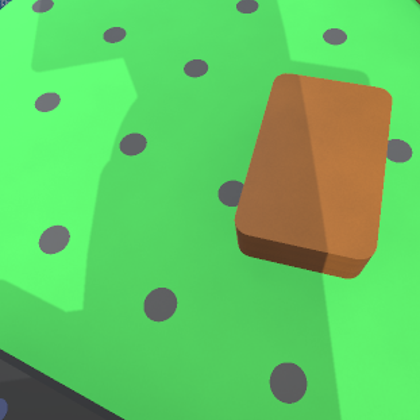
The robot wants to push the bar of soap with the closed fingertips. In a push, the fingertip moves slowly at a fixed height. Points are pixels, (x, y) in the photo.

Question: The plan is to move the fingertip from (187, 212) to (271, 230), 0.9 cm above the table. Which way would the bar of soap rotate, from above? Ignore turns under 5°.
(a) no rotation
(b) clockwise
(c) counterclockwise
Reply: c

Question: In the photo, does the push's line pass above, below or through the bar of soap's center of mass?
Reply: Below it

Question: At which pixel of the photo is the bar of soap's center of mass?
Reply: (315, 169)

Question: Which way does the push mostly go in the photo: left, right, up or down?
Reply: right
